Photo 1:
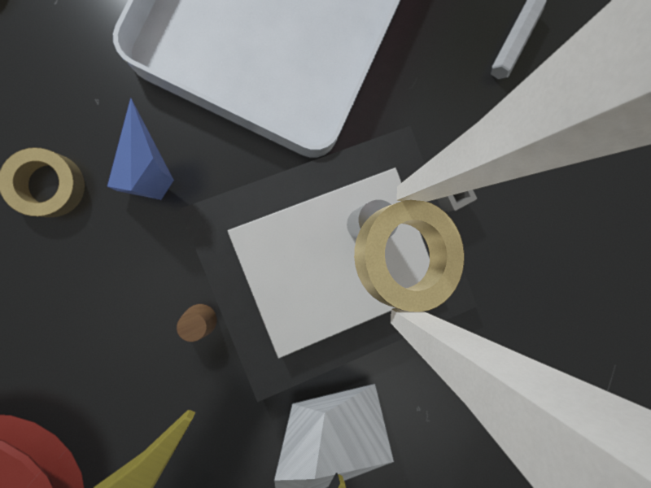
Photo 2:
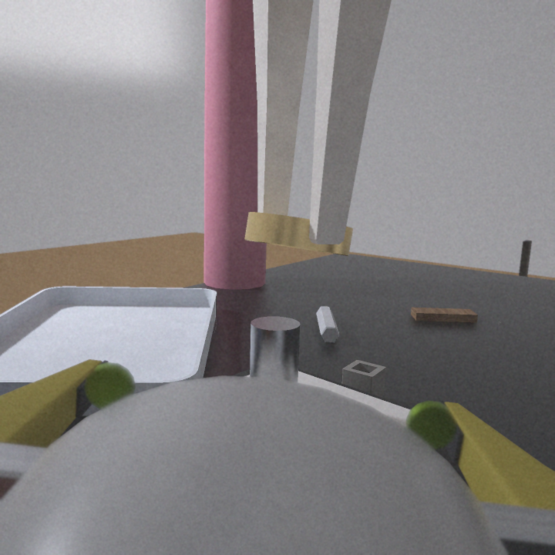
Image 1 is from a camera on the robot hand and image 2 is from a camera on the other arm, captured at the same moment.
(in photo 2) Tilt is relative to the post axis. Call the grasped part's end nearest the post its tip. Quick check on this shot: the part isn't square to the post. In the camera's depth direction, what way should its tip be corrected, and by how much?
Away from the camera, 8°
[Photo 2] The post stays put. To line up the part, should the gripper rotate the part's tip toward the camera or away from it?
Rotate the tip 8° away from the camera.
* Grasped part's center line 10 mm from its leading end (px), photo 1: [415, 255]
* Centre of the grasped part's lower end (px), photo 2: [296, 248]
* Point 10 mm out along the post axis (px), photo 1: [384, 218]
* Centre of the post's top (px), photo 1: [378, 220]
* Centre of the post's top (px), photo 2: [275, 323]
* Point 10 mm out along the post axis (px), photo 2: [276, 300]
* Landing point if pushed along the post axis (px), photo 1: [377, 253]
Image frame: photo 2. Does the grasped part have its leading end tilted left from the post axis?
Yes
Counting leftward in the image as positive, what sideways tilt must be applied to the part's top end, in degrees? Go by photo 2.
7°
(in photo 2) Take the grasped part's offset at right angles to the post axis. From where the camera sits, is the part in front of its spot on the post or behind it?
in front
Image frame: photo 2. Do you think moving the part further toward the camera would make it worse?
Yes
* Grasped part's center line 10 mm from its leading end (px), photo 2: [300, 222]
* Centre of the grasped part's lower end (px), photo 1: [401, 255]
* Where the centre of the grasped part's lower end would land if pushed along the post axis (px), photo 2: [293, 334]
